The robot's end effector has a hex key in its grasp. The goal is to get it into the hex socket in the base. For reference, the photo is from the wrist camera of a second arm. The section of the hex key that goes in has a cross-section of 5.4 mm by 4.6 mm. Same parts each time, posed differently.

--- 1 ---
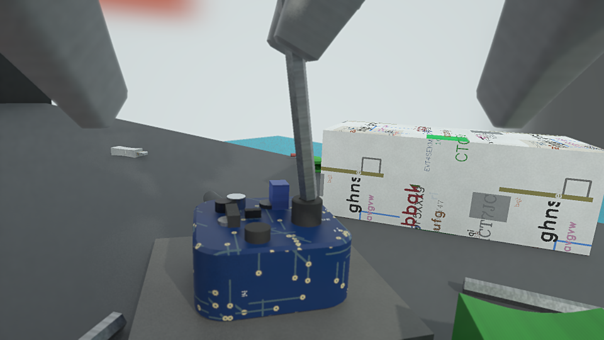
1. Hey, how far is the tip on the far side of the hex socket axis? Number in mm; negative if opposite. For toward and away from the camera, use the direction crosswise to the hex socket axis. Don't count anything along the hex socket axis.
-1.2

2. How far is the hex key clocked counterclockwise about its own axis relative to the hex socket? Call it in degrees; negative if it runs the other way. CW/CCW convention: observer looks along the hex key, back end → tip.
+0.1

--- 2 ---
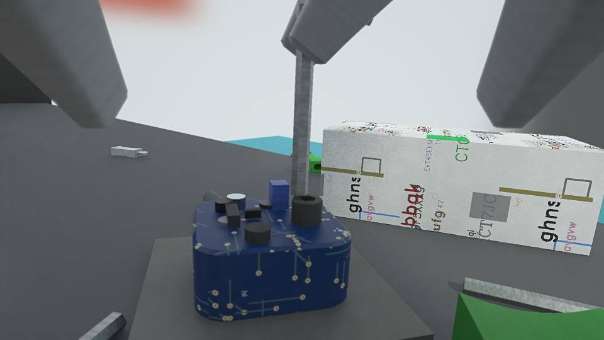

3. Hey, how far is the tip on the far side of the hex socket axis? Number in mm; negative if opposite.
+3.2

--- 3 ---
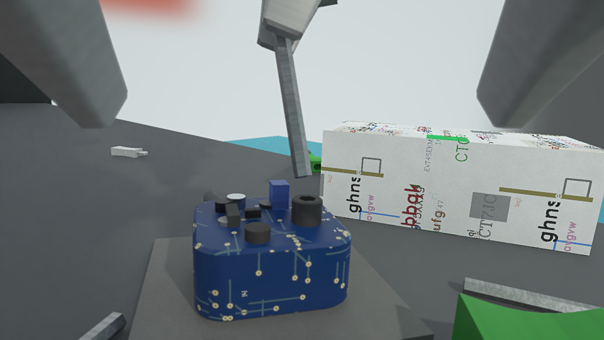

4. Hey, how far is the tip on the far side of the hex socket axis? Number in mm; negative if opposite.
-1.6

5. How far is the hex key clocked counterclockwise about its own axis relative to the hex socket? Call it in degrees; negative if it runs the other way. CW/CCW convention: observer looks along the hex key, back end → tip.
-17.5

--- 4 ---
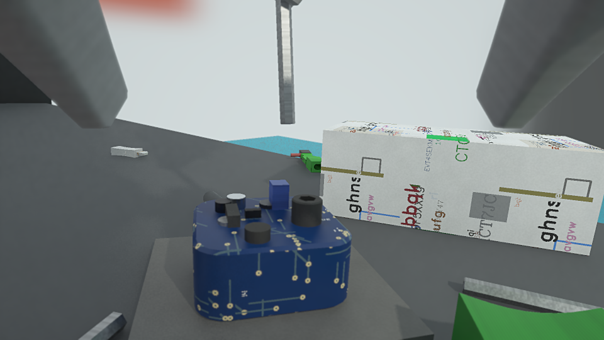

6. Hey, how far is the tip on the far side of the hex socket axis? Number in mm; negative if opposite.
+21.7

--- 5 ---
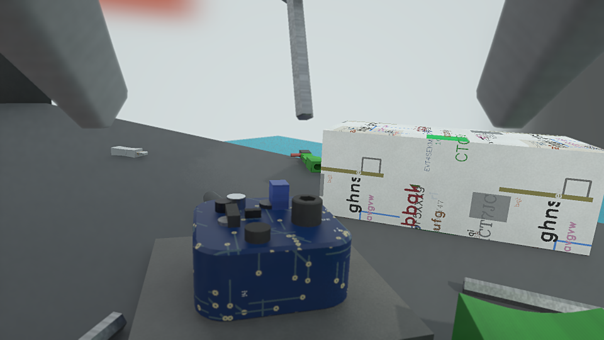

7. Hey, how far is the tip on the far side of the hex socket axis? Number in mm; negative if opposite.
-0.5

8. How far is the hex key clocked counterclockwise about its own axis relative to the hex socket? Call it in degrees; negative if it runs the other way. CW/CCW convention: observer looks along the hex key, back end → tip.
+2.0

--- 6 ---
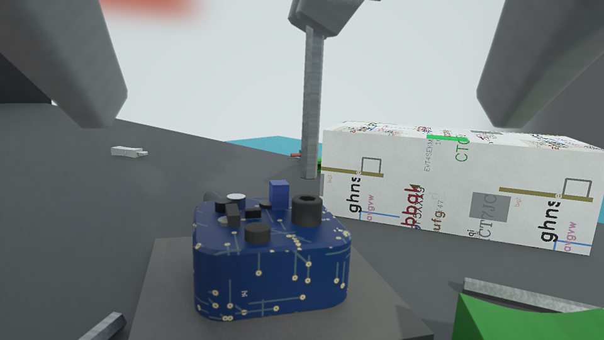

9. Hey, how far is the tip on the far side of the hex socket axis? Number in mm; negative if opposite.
0.0

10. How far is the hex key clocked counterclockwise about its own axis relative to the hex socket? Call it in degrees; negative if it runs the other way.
0.0
